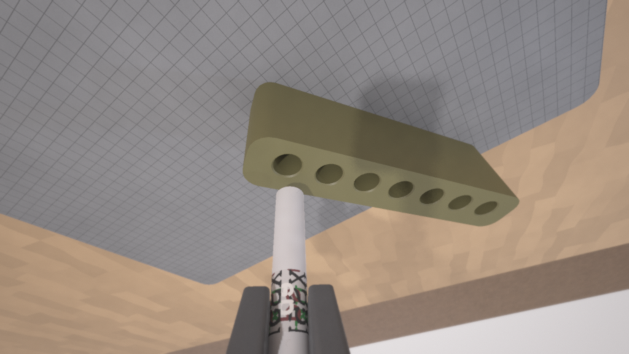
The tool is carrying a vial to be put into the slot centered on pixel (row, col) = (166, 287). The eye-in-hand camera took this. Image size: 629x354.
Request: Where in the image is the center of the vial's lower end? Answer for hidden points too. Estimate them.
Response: (289, 194)

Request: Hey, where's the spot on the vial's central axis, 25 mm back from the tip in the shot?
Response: (289, 234)

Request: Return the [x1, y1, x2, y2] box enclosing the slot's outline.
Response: [272, 155, 302, 176]

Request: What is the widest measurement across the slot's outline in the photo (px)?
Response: 29

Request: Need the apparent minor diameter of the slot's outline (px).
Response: 21

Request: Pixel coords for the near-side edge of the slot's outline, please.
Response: (287, 154)

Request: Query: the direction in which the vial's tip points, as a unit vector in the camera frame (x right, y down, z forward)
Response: [-0.06, -0.73, 0.68]

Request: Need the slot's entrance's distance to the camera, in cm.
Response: 14.5 cm

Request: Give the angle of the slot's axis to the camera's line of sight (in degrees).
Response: 42

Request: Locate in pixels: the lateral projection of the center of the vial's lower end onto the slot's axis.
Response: (288, 179)

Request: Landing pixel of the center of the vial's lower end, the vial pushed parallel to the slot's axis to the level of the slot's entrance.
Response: (289, 181)

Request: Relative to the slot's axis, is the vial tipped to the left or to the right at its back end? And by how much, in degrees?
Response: 3° left

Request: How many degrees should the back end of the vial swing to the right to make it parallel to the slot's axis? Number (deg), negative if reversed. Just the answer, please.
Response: 3

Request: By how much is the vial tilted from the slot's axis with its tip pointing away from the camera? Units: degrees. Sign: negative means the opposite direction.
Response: -3

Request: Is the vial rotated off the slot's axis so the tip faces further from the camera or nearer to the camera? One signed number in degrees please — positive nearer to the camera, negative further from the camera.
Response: 3

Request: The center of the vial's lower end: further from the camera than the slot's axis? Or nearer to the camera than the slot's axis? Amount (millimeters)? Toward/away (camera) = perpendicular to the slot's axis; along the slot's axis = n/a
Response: 12 mm further
